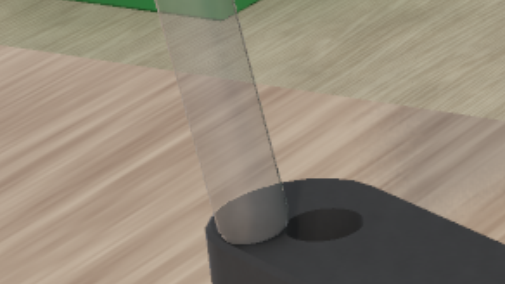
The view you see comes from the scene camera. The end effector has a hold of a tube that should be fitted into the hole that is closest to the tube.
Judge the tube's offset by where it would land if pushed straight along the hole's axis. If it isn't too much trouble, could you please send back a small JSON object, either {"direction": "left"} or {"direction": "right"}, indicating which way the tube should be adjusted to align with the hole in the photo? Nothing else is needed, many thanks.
{"direction": "right"}
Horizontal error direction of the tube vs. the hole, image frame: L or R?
L
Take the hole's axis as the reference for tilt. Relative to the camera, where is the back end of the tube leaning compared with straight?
Toward the camera
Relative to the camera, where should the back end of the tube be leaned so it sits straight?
Away from the camera
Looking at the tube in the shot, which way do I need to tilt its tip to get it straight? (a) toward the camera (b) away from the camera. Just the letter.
a
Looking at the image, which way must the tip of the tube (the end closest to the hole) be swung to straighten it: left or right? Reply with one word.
left
